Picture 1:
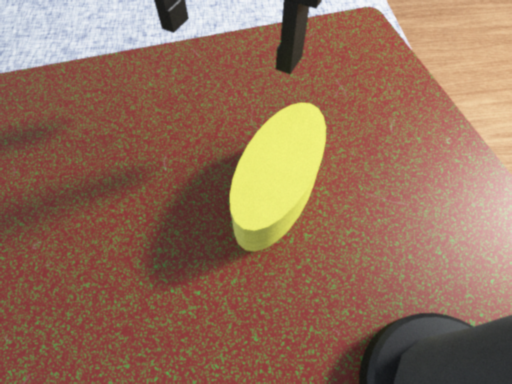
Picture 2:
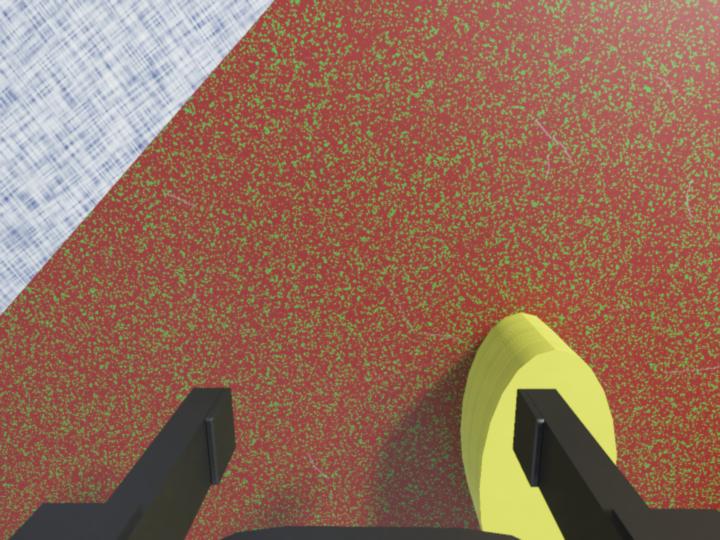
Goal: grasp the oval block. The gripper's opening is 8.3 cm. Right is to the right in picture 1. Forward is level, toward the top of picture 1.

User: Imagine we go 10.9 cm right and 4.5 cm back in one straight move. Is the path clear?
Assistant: Yes.
